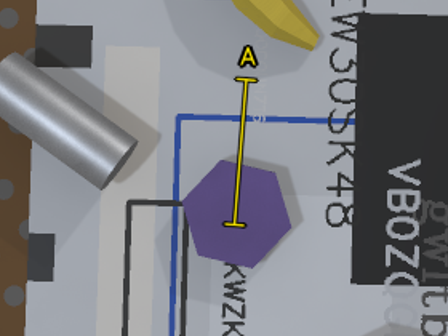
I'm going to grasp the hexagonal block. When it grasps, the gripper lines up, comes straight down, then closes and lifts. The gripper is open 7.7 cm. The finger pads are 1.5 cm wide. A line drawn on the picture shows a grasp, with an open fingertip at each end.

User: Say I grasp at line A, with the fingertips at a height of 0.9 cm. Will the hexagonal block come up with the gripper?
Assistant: No
